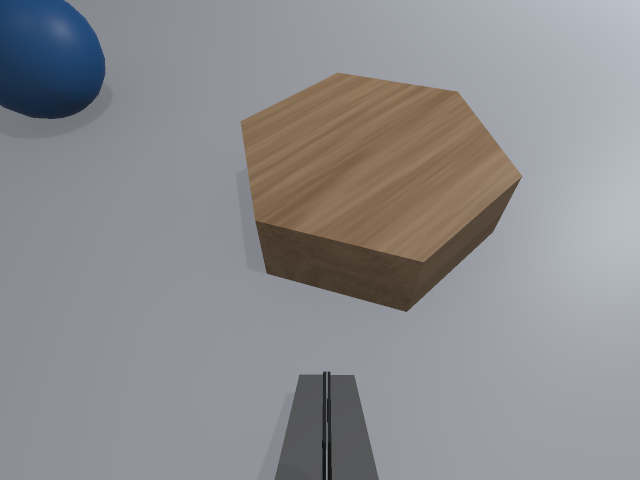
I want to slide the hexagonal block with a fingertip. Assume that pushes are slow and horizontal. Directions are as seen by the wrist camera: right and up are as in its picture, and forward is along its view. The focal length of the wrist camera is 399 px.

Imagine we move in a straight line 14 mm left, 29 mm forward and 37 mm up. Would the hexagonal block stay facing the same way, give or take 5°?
No

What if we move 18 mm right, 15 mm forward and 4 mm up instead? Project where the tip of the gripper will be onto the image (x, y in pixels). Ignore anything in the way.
[398, 355]

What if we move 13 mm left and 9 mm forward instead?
[270, 378]
